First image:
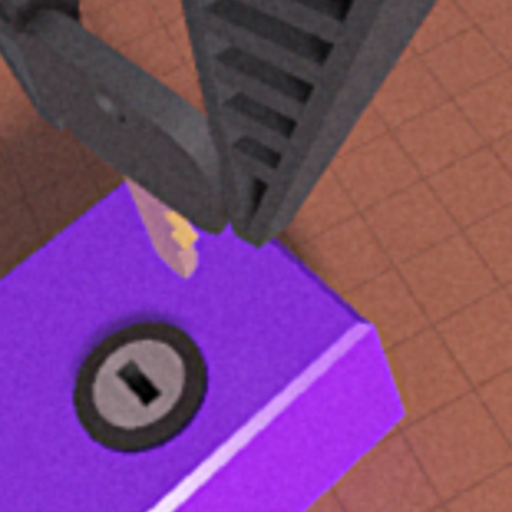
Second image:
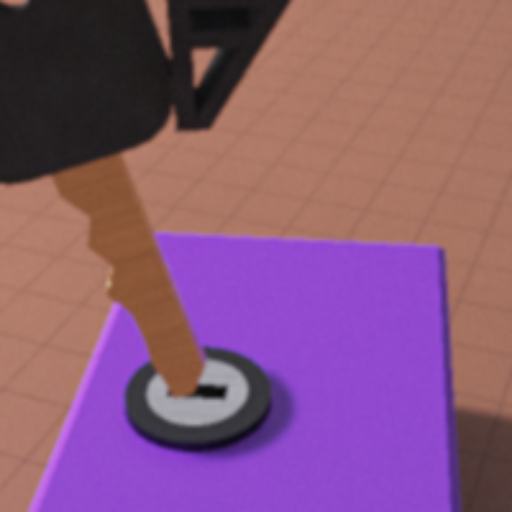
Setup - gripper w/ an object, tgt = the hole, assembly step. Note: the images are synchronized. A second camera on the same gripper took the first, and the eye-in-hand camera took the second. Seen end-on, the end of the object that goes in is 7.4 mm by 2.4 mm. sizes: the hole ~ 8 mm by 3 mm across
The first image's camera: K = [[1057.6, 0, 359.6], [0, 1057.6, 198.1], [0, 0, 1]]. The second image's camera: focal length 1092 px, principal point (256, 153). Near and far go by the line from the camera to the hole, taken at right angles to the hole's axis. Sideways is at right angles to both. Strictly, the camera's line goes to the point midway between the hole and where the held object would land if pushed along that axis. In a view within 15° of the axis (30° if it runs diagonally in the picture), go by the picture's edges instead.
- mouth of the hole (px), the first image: (138, 383)
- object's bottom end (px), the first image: (185, 268)
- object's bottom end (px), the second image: (184, 390)
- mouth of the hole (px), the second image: (197, 391)
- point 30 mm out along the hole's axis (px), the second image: (186, 194)
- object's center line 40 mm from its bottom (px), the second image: (51, 85)
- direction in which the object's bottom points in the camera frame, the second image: [0.31, 0.86, 0.41]
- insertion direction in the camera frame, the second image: [0.02, 0.89, 0.45]
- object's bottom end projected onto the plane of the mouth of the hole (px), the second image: (189, 469)
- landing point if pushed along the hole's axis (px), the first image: (210, 310)

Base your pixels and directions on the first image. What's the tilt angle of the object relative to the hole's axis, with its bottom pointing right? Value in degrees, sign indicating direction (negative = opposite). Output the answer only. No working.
-2

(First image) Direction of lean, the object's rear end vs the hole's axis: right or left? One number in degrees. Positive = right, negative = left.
2

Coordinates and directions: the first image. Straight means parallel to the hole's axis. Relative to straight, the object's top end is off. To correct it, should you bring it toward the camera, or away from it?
away

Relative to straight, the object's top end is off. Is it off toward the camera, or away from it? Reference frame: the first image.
toward

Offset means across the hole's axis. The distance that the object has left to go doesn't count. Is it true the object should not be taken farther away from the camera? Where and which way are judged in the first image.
Yes

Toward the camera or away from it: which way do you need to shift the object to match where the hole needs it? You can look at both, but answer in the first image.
Toward

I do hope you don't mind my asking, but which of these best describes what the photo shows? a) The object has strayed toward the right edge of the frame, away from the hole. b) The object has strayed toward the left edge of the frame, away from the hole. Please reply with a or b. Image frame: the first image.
a

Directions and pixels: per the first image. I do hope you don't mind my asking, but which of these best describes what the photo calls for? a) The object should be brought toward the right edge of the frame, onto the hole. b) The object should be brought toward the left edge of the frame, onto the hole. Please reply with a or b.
b
